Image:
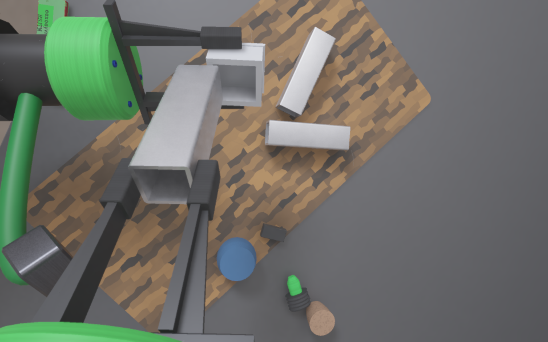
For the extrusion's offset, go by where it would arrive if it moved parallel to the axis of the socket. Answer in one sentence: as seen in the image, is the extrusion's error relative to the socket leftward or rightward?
Its error is leftward.
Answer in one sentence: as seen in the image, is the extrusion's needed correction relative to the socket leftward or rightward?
Its needed correction is rightward.
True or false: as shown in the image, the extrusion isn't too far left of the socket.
False
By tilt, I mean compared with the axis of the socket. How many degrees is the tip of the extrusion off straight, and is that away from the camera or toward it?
2°, away from the camera
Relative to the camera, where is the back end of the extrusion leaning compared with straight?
Toward the camera
